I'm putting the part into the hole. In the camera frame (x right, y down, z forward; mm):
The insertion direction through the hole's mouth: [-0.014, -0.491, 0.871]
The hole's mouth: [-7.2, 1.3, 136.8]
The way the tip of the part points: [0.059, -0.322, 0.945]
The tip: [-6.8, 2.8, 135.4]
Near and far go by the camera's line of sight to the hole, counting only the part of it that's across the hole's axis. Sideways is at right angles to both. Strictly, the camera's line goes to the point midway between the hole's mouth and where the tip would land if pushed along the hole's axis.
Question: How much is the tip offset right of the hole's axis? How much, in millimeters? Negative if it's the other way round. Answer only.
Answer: 0.3

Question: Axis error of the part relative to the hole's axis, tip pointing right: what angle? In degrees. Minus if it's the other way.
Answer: 5

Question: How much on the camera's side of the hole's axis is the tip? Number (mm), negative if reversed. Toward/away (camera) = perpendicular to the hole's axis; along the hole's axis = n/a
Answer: -0.6

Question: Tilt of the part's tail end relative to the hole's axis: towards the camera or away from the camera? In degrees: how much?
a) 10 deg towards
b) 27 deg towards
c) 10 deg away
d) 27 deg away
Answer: a
